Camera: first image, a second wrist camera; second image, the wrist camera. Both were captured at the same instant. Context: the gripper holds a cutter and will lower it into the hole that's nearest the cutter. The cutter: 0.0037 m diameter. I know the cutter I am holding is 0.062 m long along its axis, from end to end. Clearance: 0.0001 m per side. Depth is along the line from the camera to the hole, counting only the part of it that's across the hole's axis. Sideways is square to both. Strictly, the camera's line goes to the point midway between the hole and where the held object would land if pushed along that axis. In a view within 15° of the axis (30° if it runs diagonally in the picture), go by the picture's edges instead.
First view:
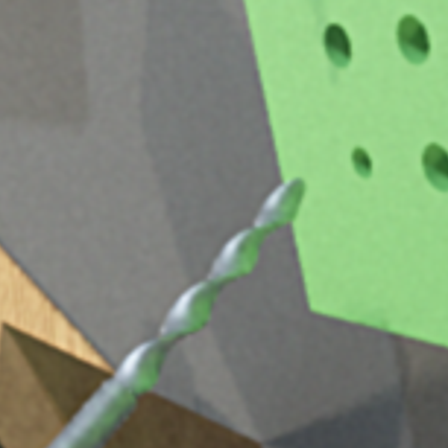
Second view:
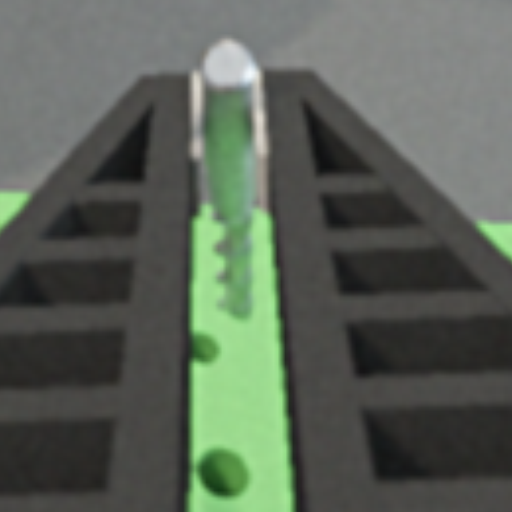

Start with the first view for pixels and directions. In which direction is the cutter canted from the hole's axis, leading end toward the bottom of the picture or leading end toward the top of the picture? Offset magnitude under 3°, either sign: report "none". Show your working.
Leading end at (298, 188)
30 mm back along its center line: (147, 364)
If it were straight, that would be at (52, 264)
The difference has a component of 120.1 px toward the bottom of the picture
At about 10.13 px/mm, that's 120.1 / 10.13 = 11.9 mm
Its rear end leans asin(11.9 / 30) = 23° that way, so its leading end points toward the top of the picture
=> up
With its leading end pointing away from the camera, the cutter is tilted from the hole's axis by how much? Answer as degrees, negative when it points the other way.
17
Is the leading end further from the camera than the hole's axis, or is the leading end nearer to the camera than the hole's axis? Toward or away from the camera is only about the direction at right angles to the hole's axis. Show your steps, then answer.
The first view: leading end at (298, 188), hole at (361, 162)
The second view: leading end at (234, 308), hole at (201, 347)
Let g be the gap along the axis, d the offset away from the first view's camera, and s the offset downward in the first view
s ≈ 0.7 mm
In the first view it looks 7.4 mm out along the axis: 0.84 g + 0.54 d = 7.4
In the second view it looks 1.3 mm across the axis (right is positive): -0.66 d - 0.75 s = 1.3
Solving: g = 10.6 mm, d = -2.8 mm
=> nearer
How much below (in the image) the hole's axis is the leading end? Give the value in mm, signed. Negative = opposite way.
0.7
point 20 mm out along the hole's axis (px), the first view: (212, 208)
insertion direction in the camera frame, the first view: [0.90, -0.23, 0.36]
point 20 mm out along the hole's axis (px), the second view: (258, 223)
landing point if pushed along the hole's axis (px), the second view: (204, 373)
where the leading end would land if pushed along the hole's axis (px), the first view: (377, 164)
